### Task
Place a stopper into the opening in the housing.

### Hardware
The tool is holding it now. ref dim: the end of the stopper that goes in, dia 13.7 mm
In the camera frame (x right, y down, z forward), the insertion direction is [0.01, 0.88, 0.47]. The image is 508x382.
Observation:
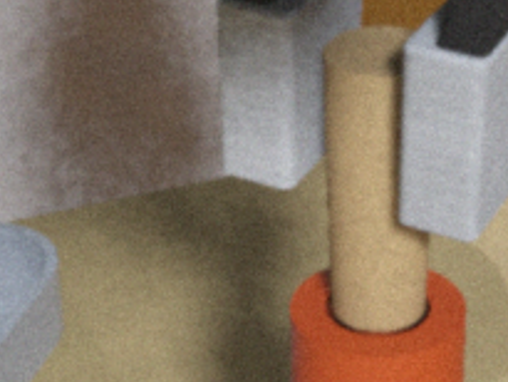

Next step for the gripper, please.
It's lined up and straight, so slide it straight in.
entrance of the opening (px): x=378, y=306
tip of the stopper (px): x=378, y=304
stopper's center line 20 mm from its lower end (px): x=379, y=172
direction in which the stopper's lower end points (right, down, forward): [0.01, 0.88, 0.47]
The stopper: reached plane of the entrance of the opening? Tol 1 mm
yes
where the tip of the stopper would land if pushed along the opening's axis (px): x=378, y=305
